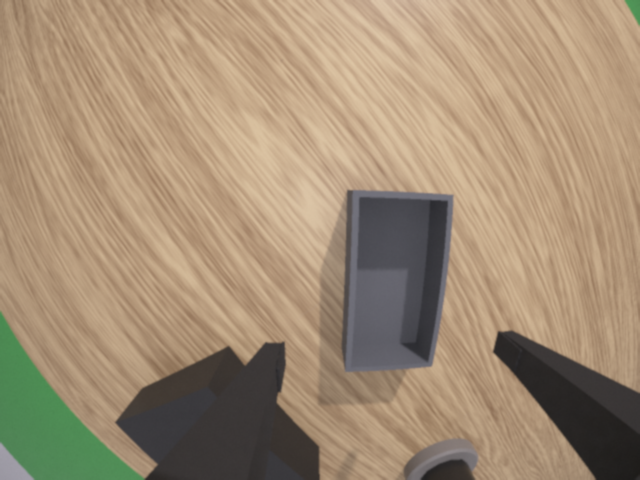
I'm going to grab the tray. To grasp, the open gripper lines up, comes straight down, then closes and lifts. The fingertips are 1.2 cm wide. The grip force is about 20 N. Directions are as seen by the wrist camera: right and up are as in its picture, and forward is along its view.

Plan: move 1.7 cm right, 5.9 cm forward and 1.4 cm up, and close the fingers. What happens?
The fingers miss it, and close on air.

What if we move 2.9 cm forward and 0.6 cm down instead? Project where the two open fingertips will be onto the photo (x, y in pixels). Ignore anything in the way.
(292, 344) and (467, 337)

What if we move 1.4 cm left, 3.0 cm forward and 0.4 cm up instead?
(266, 323) and (447, 320)

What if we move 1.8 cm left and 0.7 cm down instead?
(246, 364) and (462, 358)

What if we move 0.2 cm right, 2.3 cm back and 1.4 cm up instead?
(281, 339) and (528, 324)

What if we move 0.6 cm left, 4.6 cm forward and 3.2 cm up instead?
(283, 268) and (450, 268)

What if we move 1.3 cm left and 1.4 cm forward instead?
(262, 341) and (460, 336)

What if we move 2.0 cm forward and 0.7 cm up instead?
(289, 324) and (476, 317)
